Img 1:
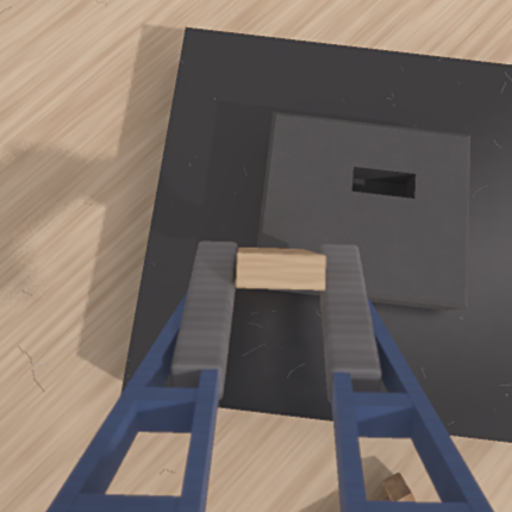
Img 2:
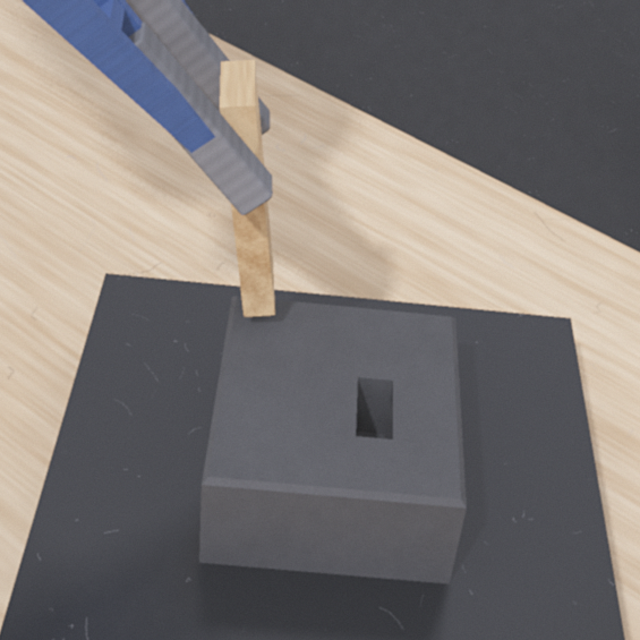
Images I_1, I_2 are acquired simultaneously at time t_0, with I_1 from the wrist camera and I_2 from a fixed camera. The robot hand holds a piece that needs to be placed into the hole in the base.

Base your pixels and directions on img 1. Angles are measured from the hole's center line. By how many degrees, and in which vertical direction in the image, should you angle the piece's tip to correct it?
8° down

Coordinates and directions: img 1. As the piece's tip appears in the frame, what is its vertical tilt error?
Tip tilted up

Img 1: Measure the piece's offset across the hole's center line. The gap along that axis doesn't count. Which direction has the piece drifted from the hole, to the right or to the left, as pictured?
It has drifted to the left.

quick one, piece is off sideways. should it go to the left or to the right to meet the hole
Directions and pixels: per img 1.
to the right

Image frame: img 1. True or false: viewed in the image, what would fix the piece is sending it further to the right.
True

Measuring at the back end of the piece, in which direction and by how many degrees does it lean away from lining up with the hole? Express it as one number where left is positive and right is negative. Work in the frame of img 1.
-2°

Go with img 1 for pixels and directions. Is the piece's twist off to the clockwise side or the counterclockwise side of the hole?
counterclockwise

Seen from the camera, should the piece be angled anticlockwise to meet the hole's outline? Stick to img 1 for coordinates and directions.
No

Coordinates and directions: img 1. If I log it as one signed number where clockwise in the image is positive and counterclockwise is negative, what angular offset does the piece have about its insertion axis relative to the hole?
-5°

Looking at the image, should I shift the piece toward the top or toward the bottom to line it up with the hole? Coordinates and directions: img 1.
Shift it toward the top of the image.
